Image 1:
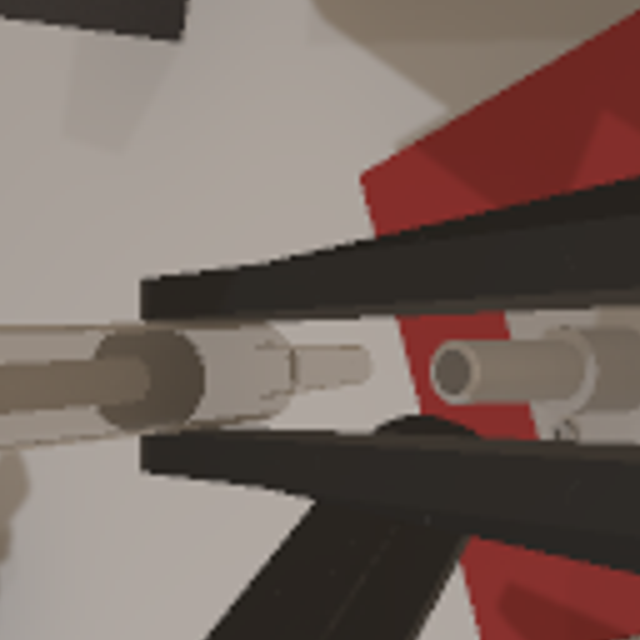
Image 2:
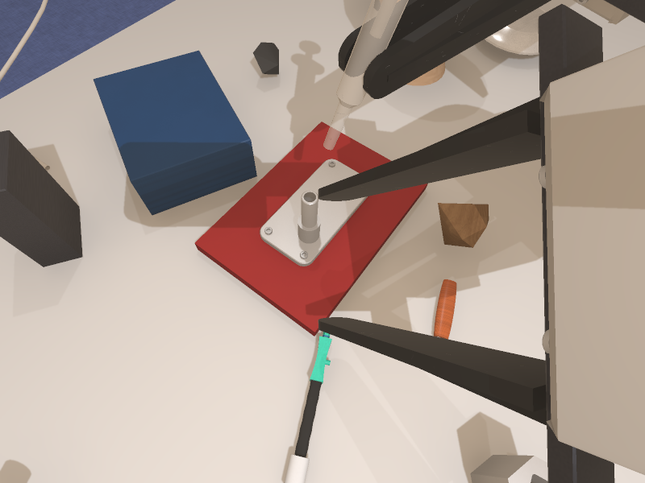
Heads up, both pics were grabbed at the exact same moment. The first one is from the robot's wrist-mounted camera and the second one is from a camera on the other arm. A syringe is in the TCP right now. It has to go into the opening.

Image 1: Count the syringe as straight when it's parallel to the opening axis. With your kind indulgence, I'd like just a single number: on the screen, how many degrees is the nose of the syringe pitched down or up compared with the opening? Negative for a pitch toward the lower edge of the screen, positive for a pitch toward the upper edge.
+2°

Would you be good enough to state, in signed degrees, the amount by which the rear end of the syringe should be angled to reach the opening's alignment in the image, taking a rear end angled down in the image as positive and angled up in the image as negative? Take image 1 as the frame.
-2°

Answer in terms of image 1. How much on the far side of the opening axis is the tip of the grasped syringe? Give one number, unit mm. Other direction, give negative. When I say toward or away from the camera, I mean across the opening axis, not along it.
-10

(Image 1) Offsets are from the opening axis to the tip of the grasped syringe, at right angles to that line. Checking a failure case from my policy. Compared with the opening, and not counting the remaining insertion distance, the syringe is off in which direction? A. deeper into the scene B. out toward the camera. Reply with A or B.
B

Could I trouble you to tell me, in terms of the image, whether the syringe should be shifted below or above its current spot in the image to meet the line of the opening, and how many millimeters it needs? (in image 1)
Below, 1 mm

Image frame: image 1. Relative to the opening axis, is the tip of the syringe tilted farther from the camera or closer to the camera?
farther
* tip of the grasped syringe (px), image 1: [354, 364]
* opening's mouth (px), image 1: [452, 372]
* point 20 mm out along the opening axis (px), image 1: [347, 374]
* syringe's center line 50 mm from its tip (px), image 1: [127, 380]
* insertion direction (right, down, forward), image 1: [0.78, 0.01, 0.63]
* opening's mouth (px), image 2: [309, 197]
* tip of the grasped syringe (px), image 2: [328, 146]
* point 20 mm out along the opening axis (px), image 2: [310, 171]
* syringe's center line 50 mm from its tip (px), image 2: [376, 33]
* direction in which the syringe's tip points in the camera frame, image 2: [-0.31, 0.59, 0.74]
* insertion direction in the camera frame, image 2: [-0.04, 0.47, 0.88]
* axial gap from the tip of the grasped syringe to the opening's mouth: 29 mm
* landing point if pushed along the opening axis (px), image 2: [324, 186]
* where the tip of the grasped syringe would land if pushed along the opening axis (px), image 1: [511, 362]

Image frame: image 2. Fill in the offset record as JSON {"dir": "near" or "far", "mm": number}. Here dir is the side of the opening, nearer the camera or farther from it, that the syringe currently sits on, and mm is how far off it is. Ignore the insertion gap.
{"dir": "far", "mm": 7}

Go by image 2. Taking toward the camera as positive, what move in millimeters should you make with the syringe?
7 mm
